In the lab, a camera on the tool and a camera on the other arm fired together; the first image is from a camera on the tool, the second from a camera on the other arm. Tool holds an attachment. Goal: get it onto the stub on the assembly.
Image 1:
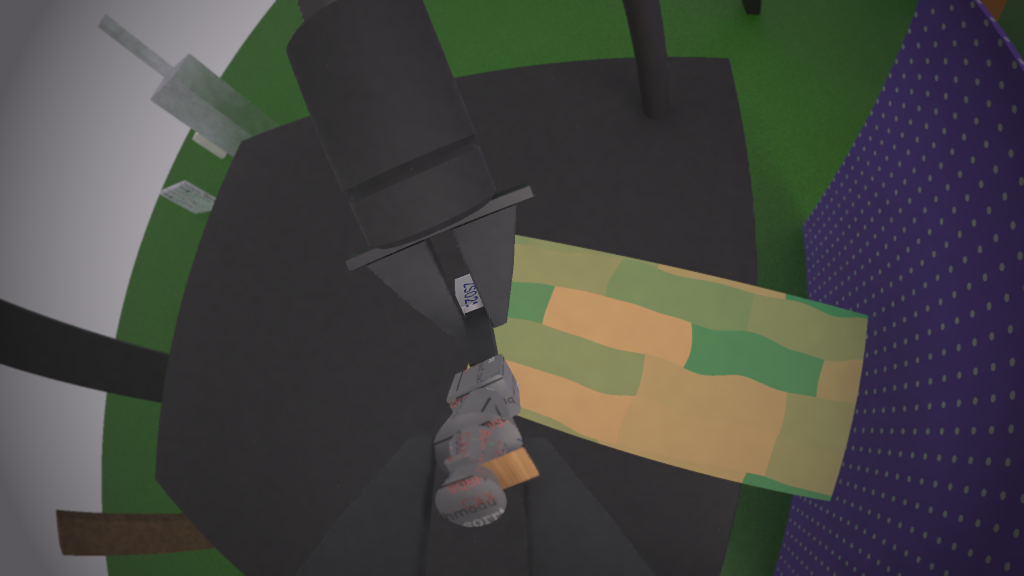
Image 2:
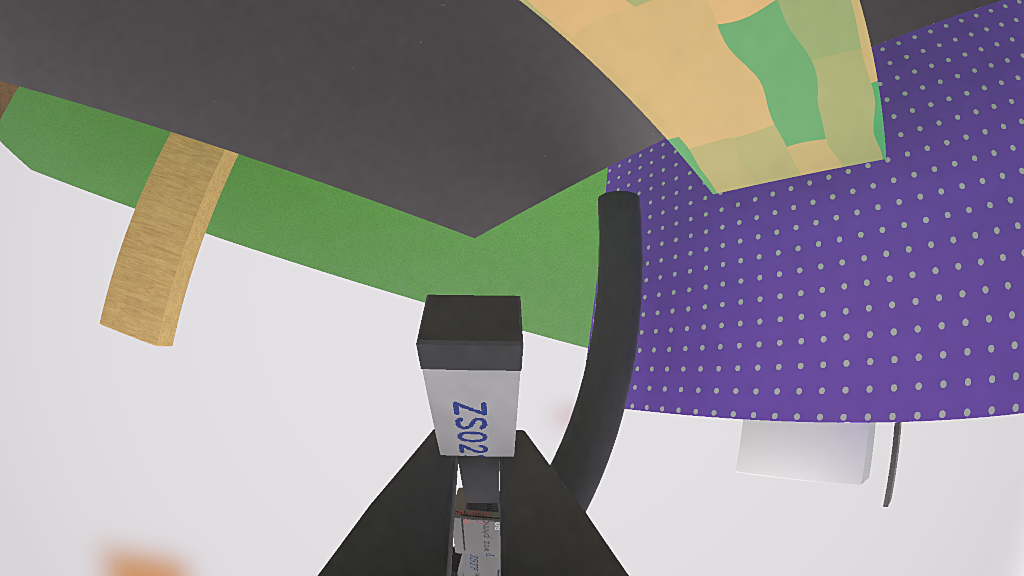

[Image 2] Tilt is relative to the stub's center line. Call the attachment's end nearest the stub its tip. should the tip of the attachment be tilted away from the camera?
no

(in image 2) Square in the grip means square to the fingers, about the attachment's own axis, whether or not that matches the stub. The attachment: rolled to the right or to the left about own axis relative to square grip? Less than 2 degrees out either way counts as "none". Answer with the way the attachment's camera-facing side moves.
Left

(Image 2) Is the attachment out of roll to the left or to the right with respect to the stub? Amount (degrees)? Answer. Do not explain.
Left, 6 degrees

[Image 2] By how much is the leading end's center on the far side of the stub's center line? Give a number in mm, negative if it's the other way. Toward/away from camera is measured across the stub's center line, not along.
0.1
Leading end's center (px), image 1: [486, 381]
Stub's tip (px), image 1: [485, 366]
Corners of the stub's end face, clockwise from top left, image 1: [469, 365], [495, 355], [500, 367], [475, 376]
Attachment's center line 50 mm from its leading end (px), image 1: [478, 442]
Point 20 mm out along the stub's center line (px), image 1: [489, 397]
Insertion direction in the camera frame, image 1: [-0.14, -0.46, 0.88]
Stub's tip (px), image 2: [482, 494]
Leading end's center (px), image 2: [482, 504]
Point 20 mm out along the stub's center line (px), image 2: [483, 512]
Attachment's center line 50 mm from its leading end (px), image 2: [485, 571]
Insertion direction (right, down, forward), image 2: [0.03, -0.79, -0.61]
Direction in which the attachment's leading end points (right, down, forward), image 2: [0.03, -0.96, -0.29]
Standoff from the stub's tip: 9.9 mm
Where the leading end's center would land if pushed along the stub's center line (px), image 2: [482, 494]
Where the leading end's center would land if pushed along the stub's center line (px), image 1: [484, 366]

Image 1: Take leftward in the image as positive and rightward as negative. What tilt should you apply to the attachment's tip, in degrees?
6°

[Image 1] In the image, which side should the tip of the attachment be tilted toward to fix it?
Left
